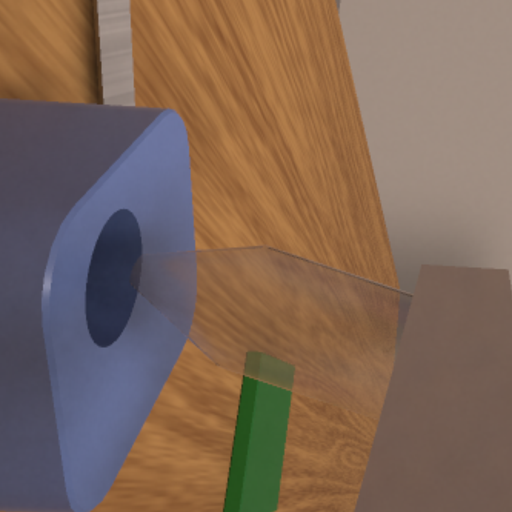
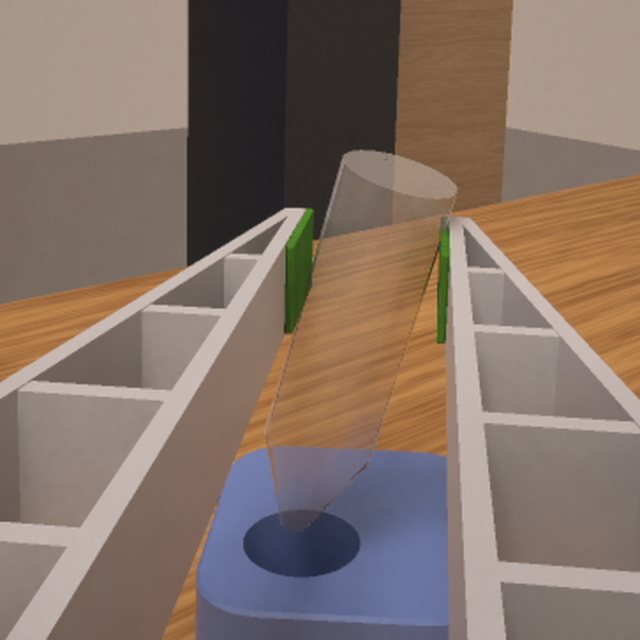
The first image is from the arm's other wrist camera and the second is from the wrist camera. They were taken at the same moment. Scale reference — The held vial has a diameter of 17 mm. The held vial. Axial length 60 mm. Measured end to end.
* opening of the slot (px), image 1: (115, 276)
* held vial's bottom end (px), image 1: (137, 269)
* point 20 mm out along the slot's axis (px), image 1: (262, 284)
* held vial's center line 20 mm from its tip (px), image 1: (276, 315)
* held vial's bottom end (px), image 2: (293, 523)
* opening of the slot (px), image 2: (301, 541)
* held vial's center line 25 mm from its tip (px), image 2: (334, 387)
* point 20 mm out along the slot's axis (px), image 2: (305, 423)
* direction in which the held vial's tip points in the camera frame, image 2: [-0.27, 0.93, 0.27]
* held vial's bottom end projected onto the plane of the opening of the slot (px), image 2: (292, 541)
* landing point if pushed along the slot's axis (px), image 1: (114, 268)
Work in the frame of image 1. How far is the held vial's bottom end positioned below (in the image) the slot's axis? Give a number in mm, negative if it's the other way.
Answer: -1.2
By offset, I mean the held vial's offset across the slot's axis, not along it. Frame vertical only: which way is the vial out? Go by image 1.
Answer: Toward the top
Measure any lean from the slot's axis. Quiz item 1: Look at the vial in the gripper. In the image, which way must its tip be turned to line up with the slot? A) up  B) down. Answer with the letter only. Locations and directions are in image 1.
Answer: B
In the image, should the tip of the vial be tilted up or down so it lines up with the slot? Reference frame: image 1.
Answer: down
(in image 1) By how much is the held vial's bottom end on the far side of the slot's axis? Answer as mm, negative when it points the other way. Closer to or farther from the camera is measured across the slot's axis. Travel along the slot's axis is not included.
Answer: -0.8
